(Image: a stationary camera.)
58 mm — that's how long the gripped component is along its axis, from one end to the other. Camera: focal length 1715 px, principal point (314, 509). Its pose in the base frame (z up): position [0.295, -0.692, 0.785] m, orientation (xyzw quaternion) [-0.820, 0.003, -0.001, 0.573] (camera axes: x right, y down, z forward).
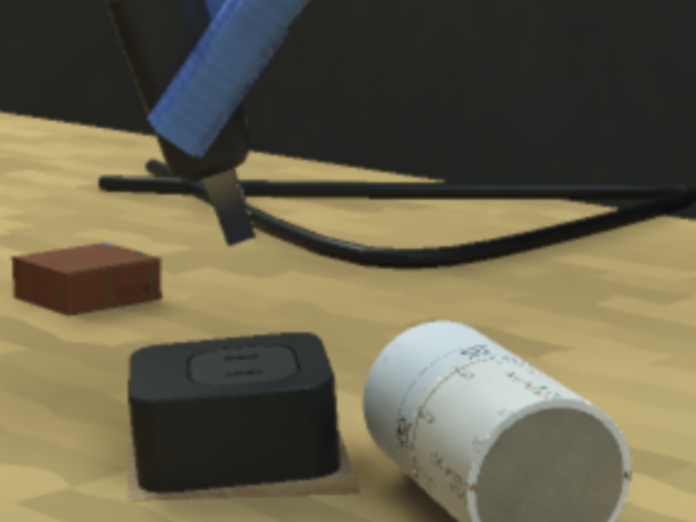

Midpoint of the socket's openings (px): (242, 364)
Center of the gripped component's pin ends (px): (240, 232)
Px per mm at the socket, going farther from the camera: 1.2
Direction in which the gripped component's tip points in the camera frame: [0.31, 0.84, 0.44]
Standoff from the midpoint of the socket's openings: 27.9 mm
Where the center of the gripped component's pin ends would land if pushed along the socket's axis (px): (251, 358)
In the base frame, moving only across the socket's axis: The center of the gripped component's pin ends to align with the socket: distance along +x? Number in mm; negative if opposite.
-1.8
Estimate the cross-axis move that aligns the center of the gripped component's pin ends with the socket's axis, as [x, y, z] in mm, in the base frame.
[-1.8, -4.3, -0.2]
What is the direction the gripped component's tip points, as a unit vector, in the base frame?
[0.31, 0.12, -0.94]
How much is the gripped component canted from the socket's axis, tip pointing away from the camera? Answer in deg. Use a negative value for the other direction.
6
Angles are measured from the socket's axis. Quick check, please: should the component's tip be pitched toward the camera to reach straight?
Yes
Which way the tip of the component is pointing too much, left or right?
It points too much to the right.
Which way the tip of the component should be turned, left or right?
It should be turned to the left.
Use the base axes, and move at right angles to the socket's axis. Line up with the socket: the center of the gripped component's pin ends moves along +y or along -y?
-y
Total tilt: 16°
